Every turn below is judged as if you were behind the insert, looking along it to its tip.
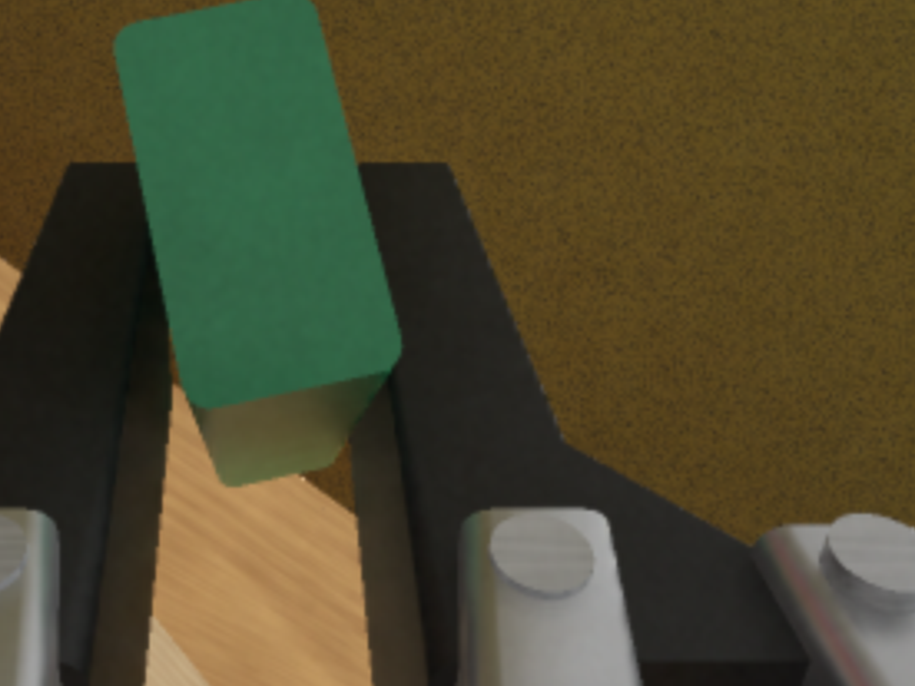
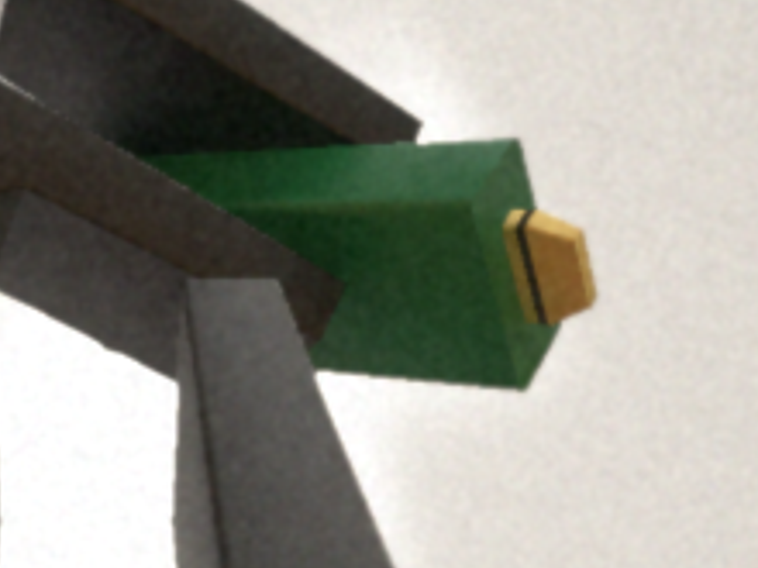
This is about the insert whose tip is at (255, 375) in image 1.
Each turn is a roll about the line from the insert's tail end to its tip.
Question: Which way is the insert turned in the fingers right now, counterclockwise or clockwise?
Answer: counterclockwise

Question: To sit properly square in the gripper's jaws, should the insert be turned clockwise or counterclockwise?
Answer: clockwise
